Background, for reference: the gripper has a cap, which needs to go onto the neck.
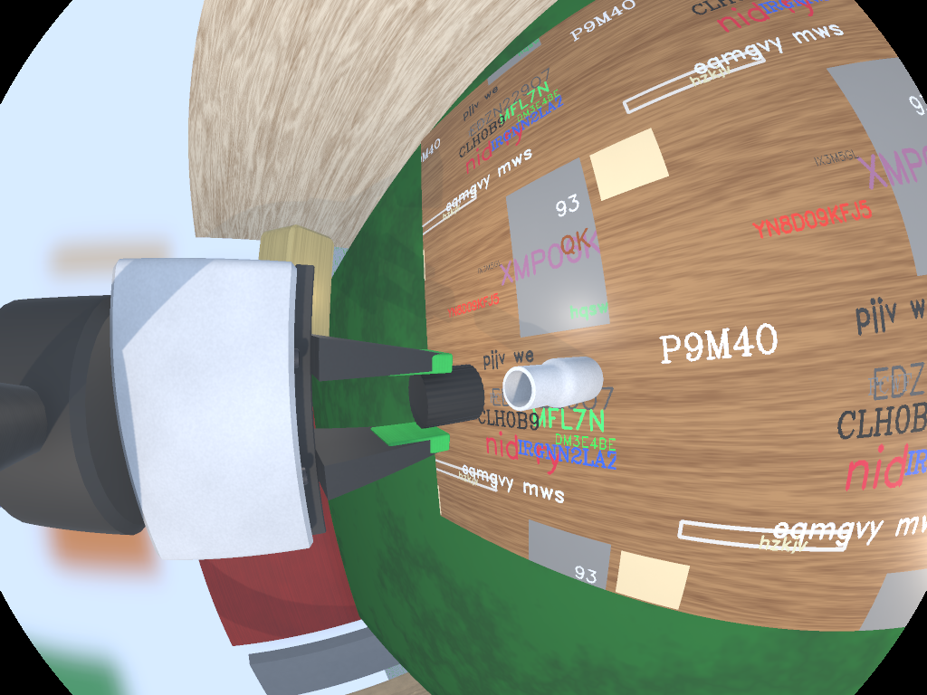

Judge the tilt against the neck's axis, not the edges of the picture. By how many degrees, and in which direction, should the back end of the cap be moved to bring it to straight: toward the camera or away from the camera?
11°, toward the camera

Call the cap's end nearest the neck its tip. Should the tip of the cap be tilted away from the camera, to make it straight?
Yes

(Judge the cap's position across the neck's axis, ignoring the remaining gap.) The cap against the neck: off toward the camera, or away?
away

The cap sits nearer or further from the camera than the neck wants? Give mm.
Further, 12.3 mm.
